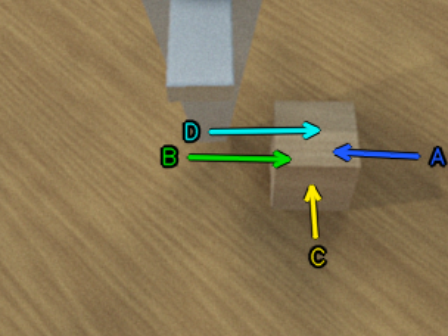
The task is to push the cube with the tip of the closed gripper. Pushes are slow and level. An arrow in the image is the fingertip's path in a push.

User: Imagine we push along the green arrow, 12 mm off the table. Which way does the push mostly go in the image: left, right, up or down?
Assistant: right

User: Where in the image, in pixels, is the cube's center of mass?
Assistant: [311, 156]

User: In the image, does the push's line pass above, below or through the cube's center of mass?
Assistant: Through it

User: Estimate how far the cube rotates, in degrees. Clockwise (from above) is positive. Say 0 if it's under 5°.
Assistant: 0
